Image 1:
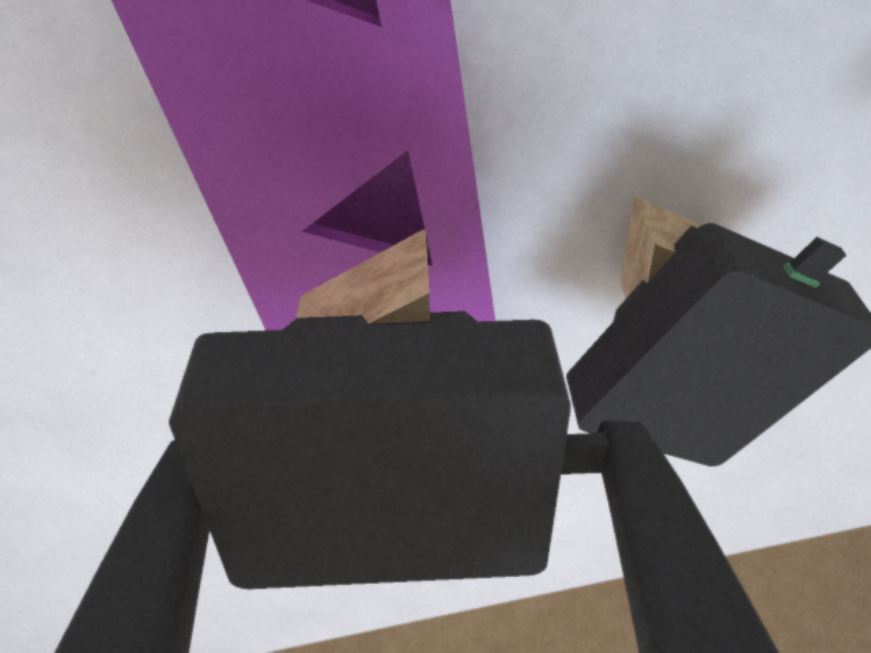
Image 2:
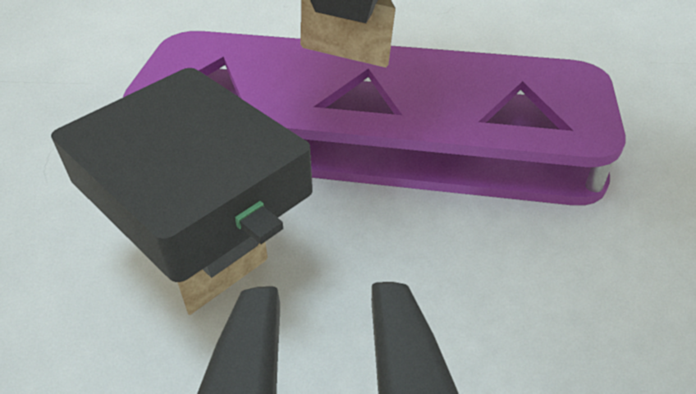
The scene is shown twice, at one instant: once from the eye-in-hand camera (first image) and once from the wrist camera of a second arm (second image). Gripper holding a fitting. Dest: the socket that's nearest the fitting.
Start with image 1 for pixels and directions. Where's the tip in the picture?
(385, 290)
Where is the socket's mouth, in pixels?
(380, 218)
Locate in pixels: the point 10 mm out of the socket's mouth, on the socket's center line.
(380, 250)
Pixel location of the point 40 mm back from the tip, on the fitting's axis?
(381, 466)
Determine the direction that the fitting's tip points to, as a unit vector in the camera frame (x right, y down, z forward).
[-0.04, -0.64, 0.76]
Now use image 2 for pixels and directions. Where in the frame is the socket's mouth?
(361, 96)
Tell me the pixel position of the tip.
(351, 45)
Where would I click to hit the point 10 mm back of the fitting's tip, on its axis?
(354, 14)
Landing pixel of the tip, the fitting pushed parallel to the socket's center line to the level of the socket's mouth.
(351, 95)
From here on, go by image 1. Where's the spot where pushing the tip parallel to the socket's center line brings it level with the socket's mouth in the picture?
(385, 230)
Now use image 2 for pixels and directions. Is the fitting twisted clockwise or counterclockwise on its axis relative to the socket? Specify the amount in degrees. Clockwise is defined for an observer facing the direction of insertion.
Clockwise, 8°
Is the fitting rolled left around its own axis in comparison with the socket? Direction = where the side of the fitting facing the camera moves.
Yes
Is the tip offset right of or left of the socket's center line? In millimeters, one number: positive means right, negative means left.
-3.0
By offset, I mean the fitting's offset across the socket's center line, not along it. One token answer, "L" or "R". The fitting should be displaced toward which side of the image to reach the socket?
R
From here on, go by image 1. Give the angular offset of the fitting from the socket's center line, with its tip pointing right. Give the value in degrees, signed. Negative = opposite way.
1
